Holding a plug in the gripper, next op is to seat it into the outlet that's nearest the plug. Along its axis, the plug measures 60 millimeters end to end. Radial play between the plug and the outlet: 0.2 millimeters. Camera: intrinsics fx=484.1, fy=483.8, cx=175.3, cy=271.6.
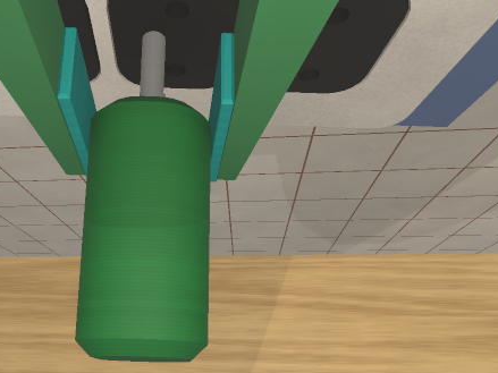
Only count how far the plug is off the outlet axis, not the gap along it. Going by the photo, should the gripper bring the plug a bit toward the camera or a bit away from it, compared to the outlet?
A bit away from the camera, 1.6 mm.
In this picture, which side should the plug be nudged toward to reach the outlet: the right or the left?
It should be nudged toward the right.
